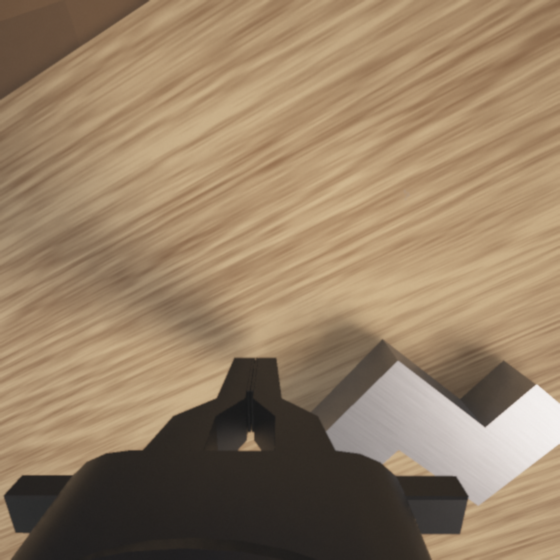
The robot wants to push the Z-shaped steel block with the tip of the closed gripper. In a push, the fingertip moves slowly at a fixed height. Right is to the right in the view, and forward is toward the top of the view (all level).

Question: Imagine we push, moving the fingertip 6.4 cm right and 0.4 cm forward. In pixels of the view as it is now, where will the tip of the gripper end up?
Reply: (417, 367)

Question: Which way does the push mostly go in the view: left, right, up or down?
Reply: right

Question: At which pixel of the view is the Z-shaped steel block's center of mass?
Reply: (430, 423)

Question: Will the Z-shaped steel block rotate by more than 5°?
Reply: Yes.
